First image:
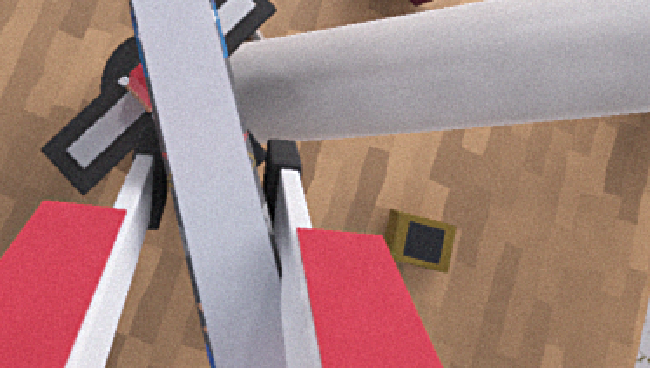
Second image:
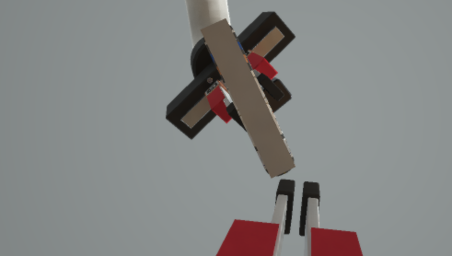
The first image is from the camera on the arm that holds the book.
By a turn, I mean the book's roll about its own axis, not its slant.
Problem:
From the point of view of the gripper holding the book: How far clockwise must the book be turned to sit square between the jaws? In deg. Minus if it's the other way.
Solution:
20
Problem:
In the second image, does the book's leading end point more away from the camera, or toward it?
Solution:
Toward
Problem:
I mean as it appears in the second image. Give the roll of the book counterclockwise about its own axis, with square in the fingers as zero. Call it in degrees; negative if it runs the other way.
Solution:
-20
